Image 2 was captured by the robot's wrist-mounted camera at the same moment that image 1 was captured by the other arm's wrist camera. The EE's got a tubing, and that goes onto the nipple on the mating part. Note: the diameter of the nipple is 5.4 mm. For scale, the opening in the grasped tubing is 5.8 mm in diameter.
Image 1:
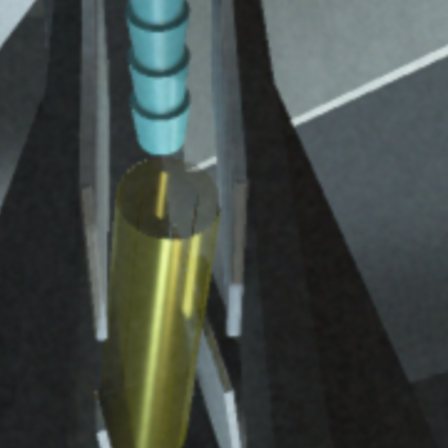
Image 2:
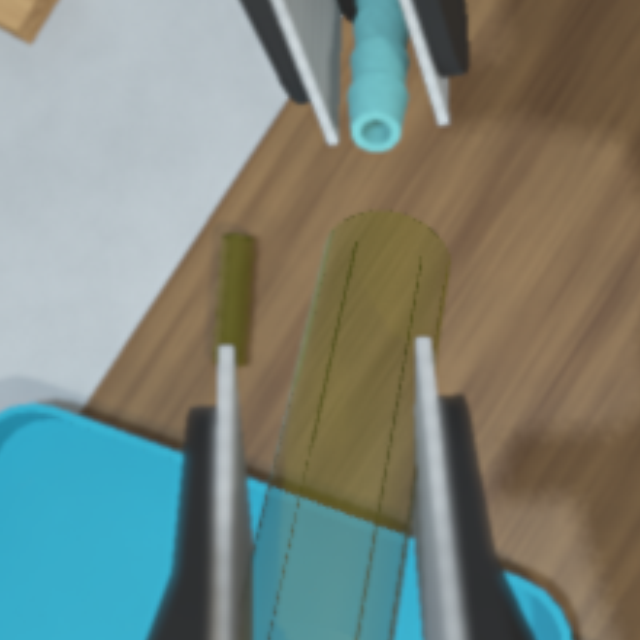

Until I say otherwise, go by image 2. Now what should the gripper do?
Swing the tubing's tail end 6 degrees right, pivoting on its leading end. Shift the tubing 2 mm left and 3 mm toward the camera. Then guide it straight on.
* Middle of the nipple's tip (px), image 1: (161, 137)
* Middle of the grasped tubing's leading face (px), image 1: (168, 195)
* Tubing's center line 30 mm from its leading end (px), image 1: (147, 375)
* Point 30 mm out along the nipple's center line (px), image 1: (167, 332)
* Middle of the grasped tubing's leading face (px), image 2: (387, 256)
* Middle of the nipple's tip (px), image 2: (375, 132)
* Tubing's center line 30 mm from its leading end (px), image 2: (330, 550)
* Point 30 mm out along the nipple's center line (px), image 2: (360, 388)
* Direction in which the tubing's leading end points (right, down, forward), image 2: [0.12, -0.71, 0.69]
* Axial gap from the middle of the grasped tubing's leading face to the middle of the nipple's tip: 12 mm
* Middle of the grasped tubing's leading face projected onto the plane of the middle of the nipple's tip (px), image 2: (391, 161)
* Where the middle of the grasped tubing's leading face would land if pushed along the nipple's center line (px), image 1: (166, 108)
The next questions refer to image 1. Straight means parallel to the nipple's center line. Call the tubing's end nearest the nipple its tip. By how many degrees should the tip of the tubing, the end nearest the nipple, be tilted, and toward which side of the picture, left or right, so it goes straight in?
5° to the left
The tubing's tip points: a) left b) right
b
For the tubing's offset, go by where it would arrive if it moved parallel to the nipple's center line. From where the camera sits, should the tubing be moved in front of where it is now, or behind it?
in front
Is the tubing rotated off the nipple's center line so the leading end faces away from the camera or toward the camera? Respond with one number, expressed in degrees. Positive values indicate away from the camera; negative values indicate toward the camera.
1
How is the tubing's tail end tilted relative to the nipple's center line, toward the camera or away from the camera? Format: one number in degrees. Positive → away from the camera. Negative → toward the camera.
-1
